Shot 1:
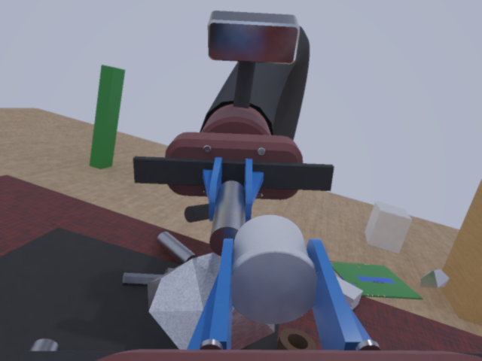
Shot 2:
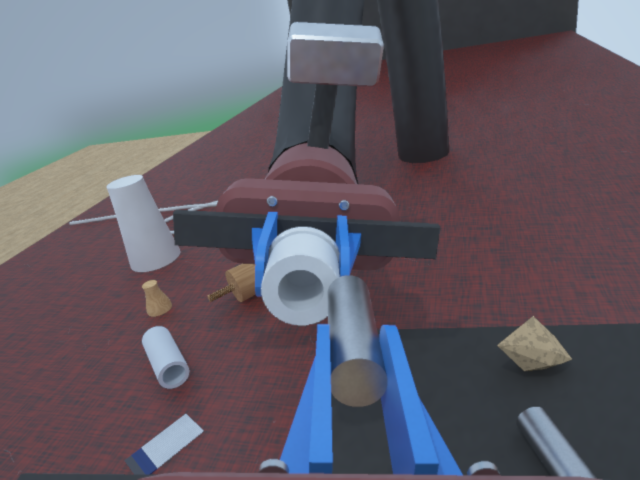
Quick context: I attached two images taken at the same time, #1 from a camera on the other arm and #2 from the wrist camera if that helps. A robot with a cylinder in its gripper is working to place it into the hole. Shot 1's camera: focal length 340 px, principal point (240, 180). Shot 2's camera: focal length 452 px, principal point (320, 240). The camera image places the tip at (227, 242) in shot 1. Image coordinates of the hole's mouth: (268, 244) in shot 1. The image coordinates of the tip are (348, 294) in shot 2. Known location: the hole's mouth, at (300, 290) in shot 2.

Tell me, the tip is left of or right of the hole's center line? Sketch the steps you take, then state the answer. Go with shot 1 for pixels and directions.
Tip at (227, 242), hole at (268, 244)
Gap along the axis ≈ 1.2 mm
Pushed straight in, it lands at (227, 244)
Its miss has a component of 41.4 px left
Scale that way ≈ 2.48 px/mm
Offset = 41.4 / 2.48 = 16.7 mm
So: Left
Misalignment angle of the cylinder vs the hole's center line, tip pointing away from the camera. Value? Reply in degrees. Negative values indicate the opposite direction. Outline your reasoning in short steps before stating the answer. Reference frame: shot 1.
Tip at (227, 242)
30 mm back along its center line: (230, 208)
If it were straight, that would be at (230, 207)
The difference has a component of 1.3 px away from the camera
At about 1.81 px/mm, that's 1.3 / 1.81 = 0.7 mm
Its rear end leans asin(0.7 / 30) = 1° that way, so its tip points toward the camera
So: -1
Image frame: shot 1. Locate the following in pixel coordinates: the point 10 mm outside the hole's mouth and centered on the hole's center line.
(267, 231)
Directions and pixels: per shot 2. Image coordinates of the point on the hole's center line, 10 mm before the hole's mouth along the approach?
(299, 304)
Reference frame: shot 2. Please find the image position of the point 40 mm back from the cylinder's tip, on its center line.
(356, 363)
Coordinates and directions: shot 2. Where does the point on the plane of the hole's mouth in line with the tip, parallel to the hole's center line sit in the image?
(348, 292)
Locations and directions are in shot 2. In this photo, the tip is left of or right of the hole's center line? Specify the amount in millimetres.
Right, 16.7 mm
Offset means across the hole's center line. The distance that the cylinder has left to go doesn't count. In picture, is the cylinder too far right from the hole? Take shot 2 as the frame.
Yes
